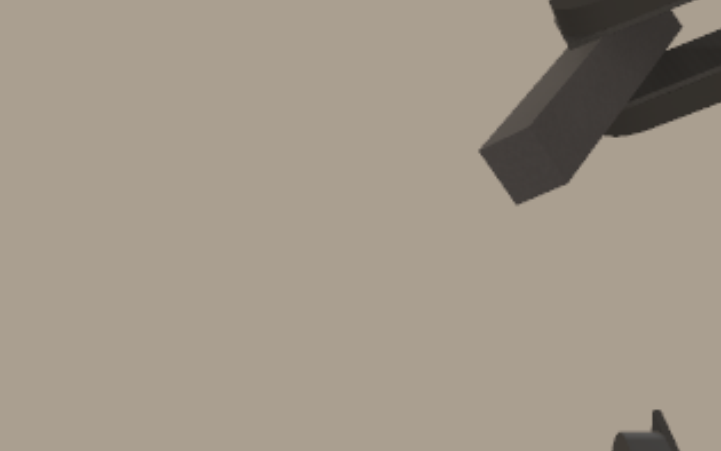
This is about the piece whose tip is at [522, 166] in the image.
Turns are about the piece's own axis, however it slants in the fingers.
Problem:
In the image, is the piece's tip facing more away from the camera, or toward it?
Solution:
Toward
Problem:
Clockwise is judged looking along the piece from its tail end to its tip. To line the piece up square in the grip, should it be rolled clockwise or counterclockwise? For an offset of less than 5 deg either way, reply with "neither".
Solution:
Counterclockwise
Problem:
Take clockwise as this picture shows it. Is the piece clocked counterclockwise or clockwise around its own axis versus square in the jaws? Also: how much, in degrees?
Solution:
Counterclockwise, 15 deg
